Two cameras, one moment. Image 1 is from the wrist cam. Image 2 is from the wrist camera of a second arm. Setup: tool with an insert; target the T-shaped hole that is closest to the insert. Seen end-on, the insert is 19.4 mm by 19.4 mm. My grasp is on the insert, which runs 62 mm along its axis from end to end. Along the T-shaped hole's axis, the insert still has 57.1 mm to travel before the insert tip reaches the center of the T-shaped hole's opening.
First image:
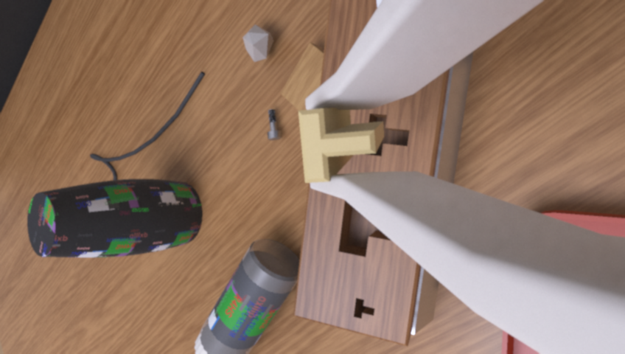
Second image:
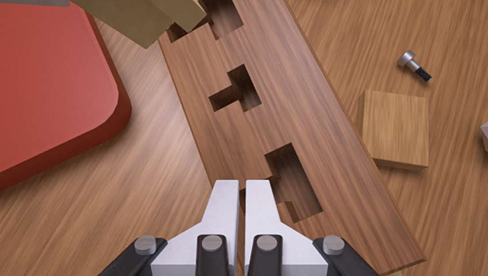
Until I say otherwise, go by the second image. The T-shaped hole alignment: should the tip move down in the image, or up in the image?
down
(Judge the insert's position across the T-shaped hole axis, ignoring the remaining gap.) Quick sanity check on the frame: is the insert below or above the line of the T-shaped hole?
Above
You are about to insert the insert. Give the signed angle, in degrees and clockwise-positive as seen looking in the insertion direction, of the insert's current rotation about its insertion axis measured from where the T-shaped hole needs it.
-10°
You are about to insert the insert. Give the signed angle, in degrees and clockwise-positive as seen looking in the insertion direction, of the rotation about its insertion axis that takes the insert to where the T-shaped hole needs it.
+10°
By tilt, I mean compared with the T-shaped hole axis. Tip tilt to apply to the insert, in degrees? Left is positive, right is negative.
+10°
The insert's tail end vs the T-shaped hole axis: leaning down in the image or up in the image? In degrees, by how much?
2° up
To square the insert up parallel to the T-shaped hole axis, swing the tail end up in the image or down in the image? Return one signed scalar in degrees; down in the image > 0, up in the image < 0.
2
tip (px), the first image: (359,130)
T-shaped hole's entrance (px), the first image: (387,136)
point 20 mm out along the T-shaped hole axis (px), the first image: (380,134)
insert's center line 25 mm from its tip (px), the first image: (352,135)
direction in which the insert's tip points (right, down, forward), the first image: [0.21, -0.17, 0.96]
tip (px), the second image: (169,21)
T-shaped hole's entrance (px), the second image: (231,94)
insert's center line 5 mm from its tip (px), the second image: (156,10)
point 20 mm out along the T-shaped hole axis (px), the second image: (215,77)
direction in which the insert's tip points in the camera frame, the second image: [0.44, 0.21, 0.87]
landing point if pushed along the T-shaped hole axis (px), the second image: (234,90)
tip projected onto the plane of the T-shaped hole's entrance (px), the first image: (383,137)
